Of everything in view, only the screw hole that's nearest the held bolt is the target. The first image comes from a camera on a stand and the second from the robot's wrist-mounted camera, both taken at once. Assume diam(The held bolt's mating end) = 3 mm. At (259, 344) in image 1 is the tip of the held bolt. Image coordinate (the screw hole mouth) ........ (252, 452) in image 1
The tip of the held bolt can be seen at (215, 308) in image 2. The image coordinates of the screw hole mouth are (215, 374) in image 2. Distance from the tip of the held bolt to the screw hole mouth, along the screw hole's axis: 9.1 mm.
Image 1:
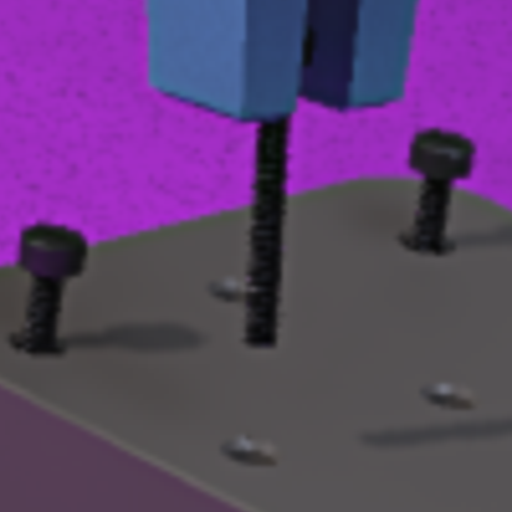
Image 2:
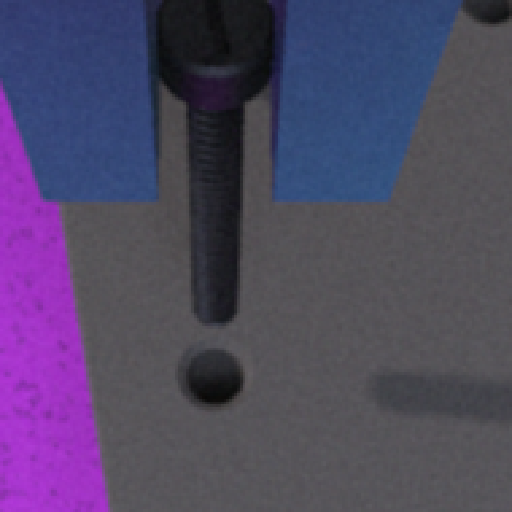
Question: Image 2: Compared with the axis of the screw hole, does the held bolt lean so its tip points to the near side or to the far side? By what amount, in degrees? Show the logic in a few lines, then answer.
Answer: Tip at (215, 308)
20 mm back along its center line: (215, 109)
If it were straight, that would be at (213, 164)
The difference has a component of 57.3 px to the far side
At about 18.67 px/mm, that's 57.3 / 18.67 = 3.1 mm
Its tail end leans asin(3.1 / 20) = 9° that way, so its tip points to the near side
=> 9 deg to the near side

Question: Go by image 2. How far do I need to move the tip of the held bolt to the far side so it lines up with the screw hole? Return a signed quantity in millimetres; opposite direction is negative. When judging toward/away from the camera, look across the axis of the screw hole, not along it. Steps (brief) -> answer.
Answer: Image 2: tip at (215, 308), screw hole at (215, 374)
Image 1: tip at (259, 344), screw hole at (252, 452)
Let g be the gap along the axis, d the offset away from image 2's camera, and s the offset to the right in image 2
s ≈ 0.1 mm
In image 2 it looks 4.1 mm out along the axis: 0.31 g + 0.95 d = 4.1
In image 1 it looks 8.8 mm out along the axis: 0.92 g + 0.29 d + 0.26 s = 8.8
Solving: g = 9.1 mm, d = 1.3 mm
=> -1.3

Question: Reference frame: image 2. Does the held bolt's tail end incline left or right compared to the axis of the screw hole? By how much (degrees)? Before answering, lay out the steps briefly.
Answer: Tip at (215, 308)
20 mm back along its center line: (215, 109)
If it were straight, that would be at (213, 164)
The difference has a component of 3.4 px right
At about 20.1 px/mm, that's 3.4 / 20.1 = 0.2 mm
Its tail end leans asin(0.2 / 20) = 1° that way, so its tip points left
=> 1 deg right
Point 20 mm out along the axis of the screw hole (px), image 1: (289, 226)
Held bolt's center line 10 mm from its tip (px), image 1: (267, 225)
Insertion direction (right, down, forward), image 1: [-0.12, 0.93, 0.34]
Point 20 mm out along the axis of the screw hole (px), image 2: (213, 261)
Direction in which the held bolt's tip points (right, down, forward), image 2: [0.00, 0.33, 0.94]
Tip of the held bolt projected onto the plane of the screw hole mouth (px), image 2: (216, 355)
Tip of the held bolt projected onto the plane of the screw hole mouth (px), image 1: (243, 445)
